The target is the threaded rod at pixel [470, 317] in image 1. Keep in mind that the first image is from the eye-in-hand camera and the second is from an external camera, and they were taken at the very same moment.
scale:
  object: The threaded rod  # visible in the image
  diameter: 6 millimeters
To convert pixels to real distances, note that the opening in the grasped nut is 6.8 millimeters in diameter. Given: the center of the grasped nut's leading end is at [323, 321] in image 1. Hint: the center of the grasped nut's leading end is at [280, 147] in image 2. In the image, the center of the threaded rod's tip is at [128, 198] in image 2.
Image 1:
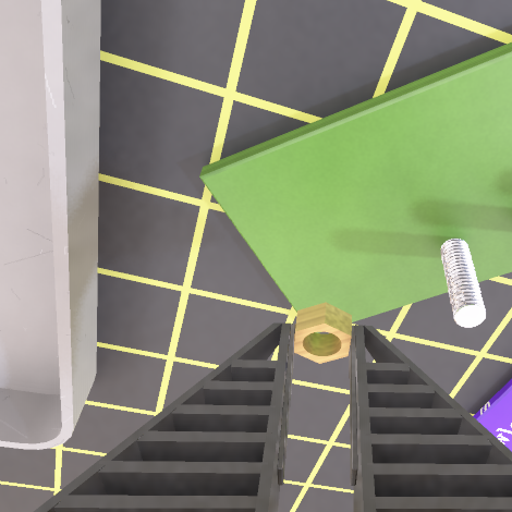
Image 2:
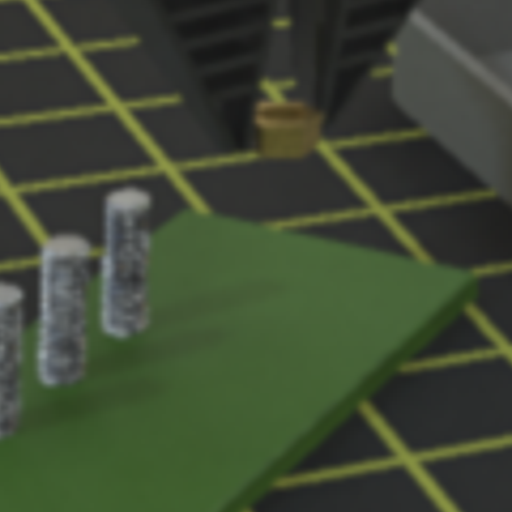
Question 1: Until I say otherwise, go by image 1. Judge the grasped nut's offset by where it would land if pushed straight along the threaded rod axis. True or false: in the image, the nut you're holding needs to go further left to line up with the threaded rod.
False

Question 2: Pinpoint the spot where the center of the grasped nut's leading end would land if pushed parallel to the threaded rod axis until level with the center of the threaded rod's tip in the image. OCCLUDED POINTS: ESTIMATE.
[323, 320]

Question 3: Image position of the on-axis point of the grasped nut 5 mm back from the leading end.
[322, 343]

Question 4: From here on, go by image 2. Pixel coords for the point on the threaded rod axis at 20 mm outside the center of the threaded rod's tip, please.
[133, 65]

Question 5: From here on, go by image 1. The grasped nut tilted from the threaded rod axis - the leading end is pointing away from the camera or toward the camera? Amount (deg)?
2 deg toward

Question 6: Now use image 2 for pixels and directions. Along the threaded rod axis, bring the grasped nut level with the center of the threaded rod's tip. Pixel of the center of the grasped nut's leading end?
[280, 149]

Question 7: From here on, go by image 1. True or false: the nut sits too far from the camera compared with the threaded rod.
False

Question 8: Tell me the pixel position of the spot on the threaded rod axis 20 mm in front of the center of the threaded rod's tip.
[492, 411]

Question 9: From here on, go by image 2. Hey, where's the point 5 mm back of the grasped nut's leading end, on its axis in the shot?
[281, 114]
